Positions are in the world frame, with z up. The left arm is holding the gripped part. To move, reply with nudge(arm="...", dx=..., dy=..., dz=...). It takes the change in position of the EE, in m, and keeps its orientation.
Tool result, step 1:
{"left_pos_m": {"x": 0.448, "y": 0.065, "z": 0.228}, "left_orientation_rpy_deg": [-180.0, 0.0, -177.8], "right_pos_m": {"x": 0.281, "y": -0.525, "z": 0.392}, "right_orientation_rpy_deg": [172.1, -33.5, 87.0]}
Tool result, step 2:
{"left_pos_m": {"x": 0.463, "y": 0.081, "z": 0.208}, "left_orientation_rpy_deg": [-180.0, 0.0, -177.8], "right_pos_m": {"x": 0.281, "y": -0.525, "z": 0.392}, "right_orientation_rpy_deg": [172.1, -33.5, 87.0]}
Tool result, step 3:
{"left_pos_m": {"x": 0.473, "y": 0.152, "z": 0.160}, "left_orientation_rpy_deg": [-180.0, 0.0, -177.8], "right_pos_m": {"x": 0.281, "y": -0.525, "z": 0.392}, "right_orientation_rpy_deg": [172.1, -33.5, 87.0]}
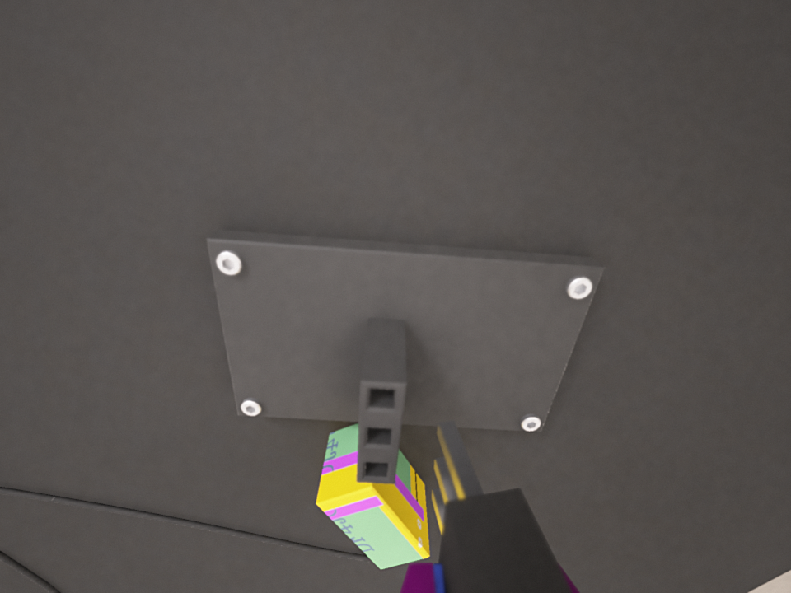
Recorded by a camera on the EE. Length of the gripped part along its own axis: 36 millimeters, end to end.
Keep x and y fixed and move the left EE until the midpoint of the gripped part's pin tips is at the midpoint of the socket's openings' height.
nudge(arm="left", dx=0.000, dy=0.000, dz=-0.002)
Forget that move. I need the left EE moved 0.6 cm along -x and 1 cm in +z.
nudge(arm="left", dx=-0.006, dy=0.000, dz=0.010)
